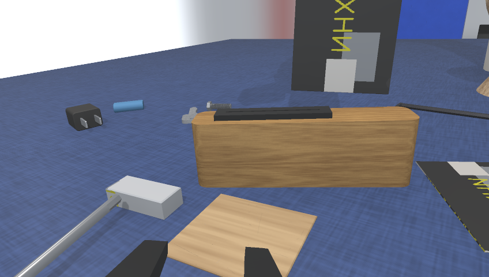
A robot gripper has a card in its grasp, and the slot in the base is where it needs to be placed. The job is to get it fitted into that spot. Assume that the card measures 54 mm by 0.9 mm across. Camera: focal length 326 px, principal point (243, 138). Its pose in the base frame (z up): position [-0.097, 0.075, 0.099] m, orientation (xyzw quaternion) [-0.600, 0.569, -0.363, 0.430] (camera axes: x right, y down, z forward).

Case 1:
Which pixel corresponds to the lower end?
(338, 92)
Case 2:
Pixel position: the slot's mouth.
(272, 110)
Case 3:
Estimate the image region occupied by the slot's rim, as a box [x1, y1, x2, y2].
[227, 109, 318, 112]
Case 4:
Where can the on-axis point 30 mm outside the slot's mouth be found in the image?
(270, 58)
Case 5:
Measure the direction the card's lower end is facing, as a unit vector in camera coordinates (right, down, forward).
[-0.01, 0.95, 0.31]
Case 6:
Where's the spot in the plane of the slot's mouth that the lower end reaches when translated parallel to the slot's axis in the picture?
(337, 106)
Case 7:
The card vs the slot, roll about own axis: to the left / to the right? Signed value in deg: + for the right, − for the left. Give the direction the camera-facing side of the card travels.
-7
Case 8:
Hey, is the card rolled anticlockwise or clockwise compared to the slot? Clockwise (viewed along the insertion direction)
clockwise
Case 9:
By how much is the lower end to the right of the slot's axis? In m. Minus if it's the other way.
+0.0375
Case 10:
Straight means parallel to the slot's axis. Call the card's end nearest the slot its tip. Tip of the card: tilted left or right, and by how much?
Left by 3°
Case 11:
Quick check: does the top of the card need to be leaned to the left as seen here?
Yes.
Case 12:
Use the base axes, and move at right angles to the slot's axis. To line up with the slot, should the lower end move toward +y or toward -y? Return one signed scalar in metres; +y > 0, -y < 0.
+0.0381
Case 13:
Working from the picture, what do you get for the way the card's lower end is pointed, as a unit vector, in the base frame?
[-0.07, 0.06, -1.00]
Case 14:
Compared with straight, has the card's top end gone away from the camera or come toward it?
Away
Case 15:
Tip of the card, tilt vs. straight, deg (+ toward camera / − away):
4°
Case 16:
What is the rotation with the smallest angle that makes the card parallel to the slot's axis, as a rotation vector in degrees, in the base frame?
[-3, -4, 0]
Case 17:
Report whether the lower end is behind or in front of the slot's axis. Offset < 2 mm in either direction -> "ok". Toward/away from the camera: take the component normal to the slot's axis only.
behind
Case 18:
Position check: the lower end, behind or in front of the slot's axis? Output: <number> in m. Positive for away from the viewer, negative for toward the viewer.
+0.0086
